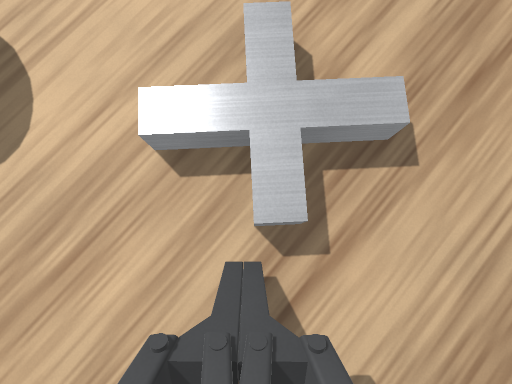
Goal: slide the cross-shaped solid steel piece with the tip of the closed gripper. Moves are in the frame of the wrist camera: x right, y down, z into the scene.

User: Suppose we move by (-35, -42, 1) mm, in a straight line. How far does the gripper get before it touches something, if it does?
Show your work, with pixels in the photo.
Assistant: Path of the gripper's tip: (243, 273) to (149, 160)
Height above the table: 6 mm to 12 mm
Nothing is in the way.
Answer: All the way

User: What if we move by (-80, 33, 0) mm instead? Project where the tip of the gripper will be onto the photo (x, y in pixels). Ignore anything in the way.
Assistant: (29, 362)

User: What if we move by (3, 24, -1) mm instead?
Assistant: (252, 339)

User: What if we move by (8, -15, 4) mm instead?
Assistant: (263, 232)
